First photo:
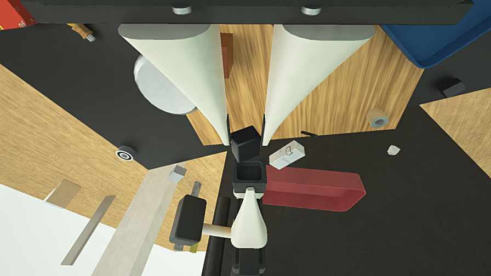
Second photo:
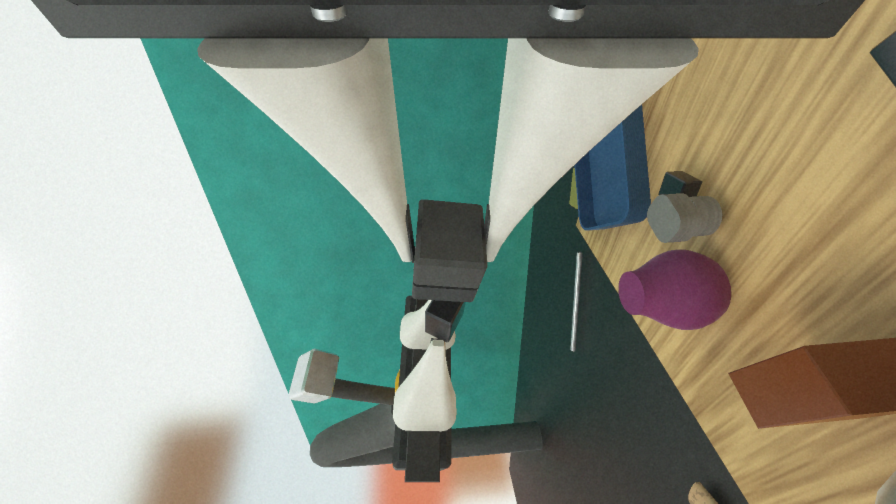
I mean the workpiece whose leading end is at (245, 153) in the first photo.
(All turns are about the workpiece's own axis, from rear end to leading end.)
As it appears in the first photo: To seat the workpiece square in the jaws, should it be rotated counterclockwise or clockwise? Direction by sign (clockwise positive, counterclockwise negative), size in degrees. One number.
+26.2
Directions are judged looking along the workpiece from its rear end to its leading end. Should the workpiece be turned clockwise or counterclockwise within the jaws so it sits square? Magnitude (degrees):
26.2 degrees clockwise
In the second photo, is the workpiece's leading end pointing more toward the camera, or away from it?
Toward
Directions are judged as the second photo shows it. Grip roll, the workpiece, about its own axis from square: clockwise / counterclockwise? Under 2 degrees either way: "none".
Clockwise
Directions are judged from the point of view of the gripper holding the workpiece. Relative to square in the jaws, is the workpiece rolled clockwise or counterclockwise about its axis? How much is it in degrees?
26.2 degrees counterclockwise
